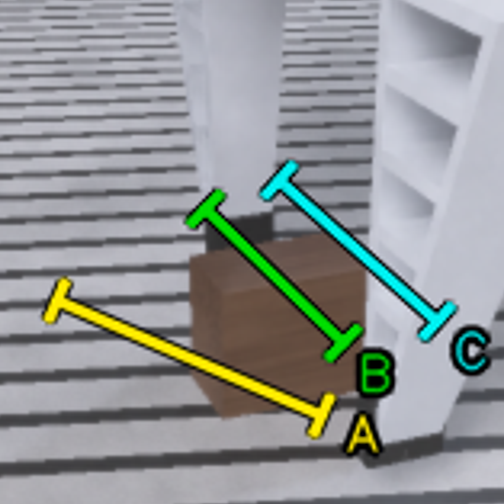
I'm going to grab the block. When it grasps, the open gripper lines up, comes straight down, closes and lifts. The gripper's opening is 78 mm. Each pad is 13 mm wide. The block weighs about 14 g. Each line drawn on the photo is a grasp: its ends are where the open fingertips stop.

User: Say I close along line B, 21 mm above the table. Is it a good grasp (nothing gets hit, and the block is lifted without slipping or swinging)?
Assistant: Yes
